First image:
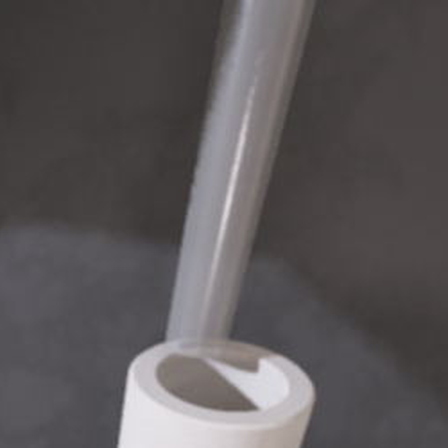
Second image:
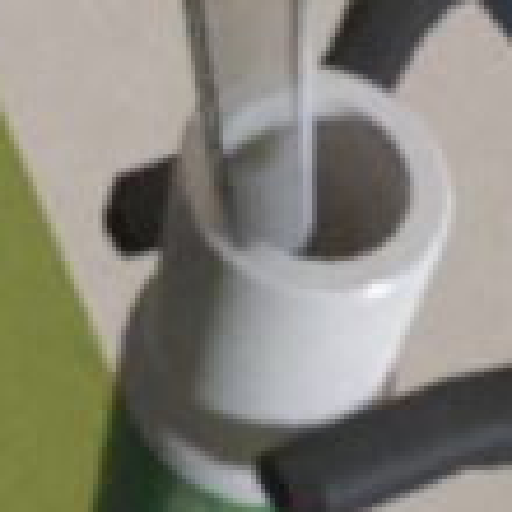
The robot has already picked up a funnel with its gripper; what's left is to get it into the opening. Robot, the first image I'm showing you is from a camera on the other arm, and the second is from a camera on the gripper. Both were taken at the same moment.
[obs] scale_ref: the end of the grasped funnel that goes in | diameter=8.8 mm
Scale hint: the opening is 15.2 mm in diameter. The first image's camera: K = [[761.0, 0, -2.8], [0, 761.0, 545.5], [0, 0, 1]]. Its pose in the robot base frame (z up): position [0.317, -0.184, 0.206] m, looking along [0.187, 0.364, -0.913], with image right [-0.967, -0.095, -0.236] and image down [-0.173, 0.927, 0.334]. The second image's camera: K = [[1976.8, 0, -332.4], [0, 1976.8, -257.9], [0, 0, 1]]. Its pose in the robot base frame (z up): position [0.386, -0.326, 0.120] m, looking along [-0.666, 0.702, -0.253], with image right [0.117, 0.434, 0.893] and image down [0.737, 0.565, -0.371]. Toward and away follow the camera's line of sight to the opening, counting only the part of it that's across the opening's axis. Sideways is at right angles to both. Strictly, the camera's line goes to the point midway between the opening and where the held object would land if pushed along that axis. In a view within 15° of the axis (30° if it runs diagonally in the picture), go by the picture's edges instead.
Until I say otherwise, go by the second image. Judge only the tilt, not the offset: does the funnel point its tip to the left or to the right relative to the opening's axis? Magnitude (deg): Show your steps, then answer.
Tip at (264, 219)
20 mm back along its center line: (253, 87)
If it were straight, that would be at (300, 84)
The difference has a component of 44.7 px to the left
At about 14.81 px/mm, that's 44.7 / 14.81 = 3.0 mm
Its back end leans asin(3.0 / 20) = 9° that way, so its tip points to the right
=> 9 deg right

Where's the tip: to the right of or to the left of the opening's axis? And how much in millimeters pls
2.6 mm left

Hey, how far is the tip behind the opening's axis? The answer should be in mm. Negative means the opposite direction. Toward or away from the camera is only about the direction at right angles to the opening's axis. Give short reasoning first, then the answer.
The second image: tip at (264, 219), opening at (313, 174)
The first image: tip at (194, 348), opening at (220, 378)
Let g be the gap along the axis, d the offset away from the second image's camera, and s the offset to the right in the second image
s ≈ -2.6 mm
In the second image it looks -4.6 mm out along the axis: 0.52 g + 0.86 d + 0.01 s = -4.6
In the first image it looks 2.9 mm out along the axis: 0.89 g - 0.22 d - 0.41 s = 2.9
Solving: g = 0.6 mm, d = -5.7 mm
=> -5.7
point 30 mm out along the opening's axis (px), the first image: (287, 80)
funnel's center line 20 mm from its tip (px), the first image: (233, 166)
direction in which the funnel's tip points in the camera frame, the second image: [0.26, 0.64, 0.72]
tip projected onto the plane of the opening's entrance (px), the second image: (262, 223)
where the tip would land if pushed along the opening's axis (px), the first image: (193, 353)

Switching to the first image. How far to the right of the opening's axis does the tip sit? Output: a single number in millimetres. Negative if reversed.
-3.7

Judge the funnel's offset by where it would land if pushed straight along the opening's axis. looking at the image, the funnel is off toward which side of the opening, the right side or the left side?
the left side

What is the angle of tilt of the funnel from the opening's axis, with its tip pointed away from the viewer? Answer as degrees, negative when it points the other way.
-9
